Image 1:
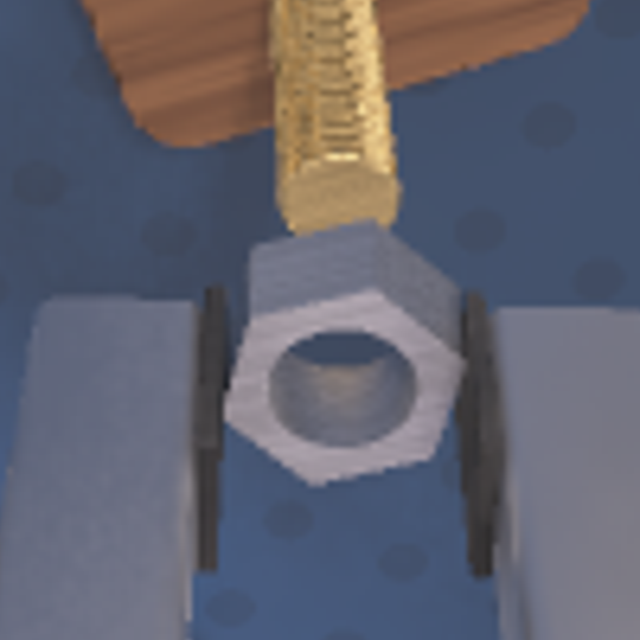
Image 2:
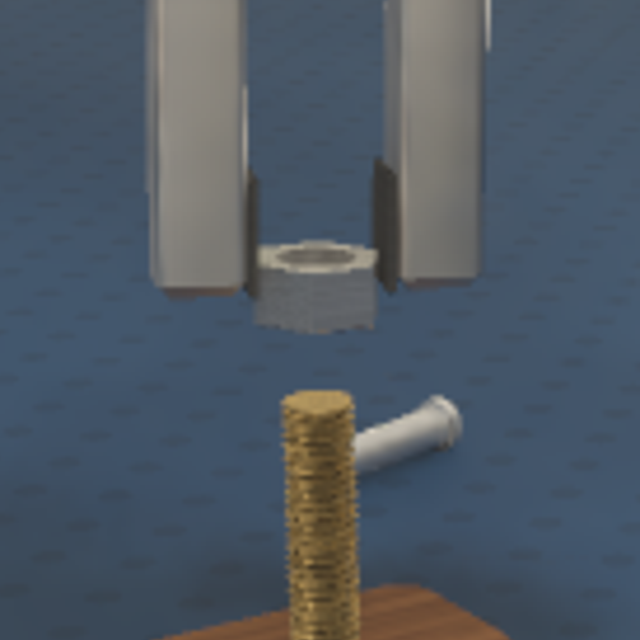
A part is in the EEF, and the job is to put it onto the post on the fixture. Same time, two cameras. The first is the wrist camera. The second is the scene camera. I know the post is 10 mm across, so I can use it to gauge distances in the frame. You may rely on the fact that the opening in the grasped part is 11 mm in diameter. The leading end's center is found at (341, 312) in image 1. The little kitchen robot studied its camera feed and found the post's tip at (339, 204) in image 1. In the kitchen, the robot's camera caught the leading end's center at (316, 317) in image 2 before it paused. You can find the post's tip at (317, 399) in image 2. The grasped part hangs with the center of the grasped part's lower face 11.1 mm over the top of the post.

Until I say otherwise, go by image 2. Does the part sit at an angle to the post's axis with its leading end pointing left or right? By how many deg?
2° left
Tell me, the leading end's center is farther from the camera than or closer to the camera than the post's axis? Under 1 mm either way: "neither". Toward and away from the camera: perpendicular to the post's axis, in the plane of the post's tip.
Farther
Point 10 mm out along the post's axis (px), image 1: (346, 284)
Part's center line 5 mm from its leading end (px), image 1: (342, 356)
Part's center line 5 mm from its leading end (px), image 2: (316, 282)
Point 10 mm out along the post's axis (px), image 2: (315, 329)
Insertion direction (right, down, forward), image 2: [0.01, 0.97, 0.24]
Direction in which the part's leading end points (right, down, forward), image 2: [-0.02, 0.97, 0.23]
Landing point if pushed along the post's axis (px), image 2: (318, 395)
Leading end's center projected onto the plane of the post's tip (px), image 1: (334, 222)
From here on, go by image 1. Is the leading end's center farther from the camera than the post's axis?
Yes
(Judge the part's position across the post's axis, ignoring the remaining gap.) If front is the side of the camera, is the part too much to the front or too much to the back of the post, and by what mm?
Too much to the back, 1.7 mm.
